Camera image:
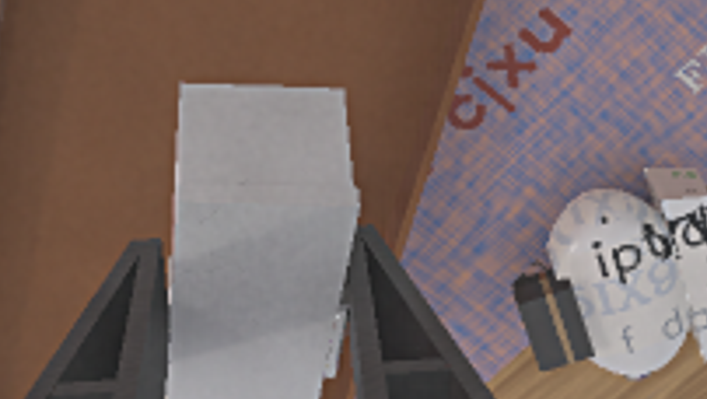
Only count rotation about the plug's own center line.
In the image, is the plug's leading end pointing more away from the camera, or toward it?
Away

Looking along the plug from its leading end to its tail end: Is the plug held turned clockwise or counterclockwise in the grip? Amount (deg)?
Counterclockwise, 8°

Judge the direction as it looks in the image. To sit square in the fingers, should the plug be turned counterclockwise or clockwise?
Counterclockwise

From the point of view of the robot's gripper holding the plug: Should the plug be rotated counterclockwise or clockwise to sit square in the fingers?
Counterclockwise
